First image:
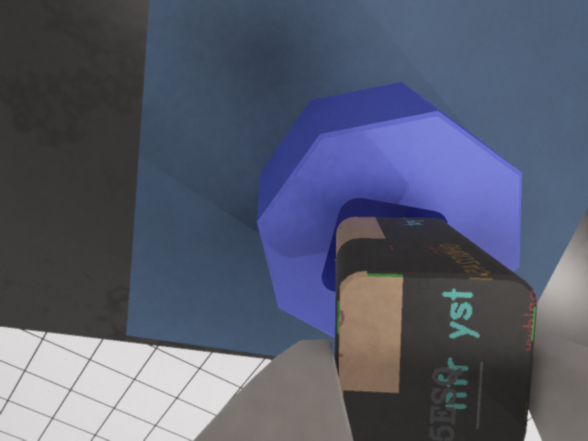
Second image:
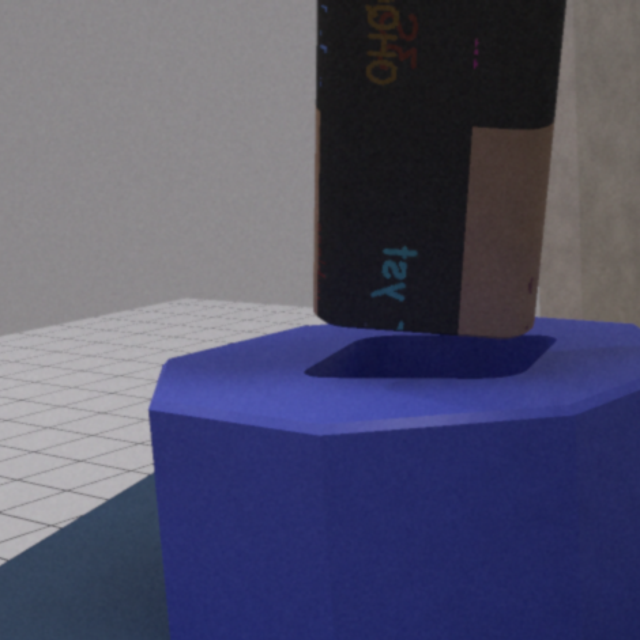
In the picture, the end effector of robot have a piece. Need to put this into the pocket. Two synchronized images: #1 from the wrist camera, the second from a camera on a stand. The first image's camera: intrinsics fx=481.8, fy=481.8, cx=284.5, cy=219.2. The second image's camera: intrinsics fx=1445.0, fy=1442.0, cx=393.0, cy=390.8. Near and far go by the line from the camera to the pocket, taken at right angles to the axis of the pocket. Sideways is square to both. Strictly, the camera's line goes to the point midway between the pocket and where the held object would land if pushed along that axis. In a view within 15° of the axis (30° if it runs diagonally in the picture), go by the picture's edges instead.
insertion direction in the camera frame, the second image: [0.06, 0.98, 0.21]
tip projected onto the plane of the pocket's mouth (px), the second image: (431, 355)

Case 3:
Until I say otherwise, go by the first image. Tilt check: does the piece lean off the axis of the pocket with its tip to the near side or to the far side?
far side

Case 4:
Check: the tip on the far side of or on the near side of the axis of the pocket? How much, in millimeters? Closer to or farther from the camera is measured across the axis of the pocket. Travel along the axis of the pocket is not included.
far side, 0.3 mm

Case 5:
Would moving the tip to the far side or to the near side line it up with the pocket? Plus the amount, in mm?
near side, 0.3 mm
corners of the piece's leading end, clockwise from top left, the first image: (339, 218), (449, 220), (443, 324), (337, 320)
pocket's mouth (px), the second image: (434, 355)
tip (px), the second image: (427, 286)
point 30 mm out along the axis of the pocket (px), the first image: (403, 303)
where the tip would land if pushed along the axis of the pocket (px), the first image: (384, 253)
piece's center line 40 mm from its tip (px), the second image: (440, 64)

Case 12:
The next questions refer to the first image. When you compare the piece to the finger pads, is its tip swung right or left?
right
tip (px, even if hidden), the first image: (391, 272)
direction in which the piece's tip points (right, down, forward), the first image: [0.11, -0.16, 0.98]
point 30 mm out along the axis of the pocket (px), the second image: (425, 185)
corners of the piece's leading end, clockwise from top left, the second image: (338, 237), (529, 251), (528, 341), (314, 325)
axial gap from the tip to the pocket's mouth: 12.4 mm

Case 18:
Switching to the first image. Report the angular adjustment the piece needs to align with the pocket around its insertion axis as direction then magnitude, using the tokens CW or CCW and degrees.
CW 12

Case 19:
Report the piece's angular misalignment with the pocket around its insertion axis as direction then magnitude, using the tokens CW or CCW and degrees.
CCW 12
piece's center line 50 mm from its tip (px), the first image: (415, 328)
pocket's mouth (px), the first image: (382, 253)

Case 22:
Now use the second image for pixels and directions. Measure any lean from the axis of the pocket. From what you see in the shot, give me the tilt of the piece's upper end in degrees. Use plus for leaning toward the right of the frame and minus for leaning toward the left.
6°

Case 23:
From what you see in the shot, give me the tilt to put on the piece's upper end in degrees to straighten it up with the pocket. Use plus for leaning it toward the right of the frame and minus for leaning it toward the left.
-6°
